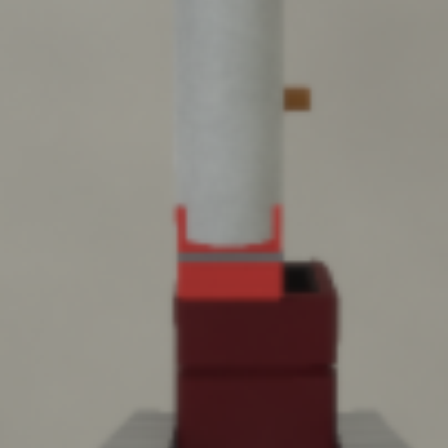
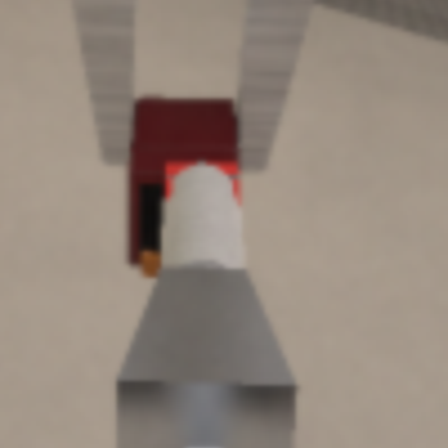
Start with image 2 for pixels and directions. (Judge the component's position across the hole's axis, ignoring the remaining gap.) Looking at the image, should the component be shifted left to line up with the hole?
Yes
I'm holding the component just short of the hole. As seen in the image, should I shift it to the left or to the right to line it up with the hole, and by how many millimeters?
To the left, 2.5 mm
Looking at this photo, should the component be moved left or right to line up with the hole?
It should be moved left.
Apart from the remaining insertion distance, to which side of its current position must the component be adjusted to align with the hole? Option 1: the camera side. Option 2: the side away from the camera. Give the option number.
2
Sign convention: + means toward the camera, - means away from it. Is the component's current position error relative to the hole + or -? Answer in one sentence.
The error is +.
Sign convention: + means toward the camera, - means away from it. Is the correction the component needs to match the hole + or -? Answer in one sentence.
The correction is -.
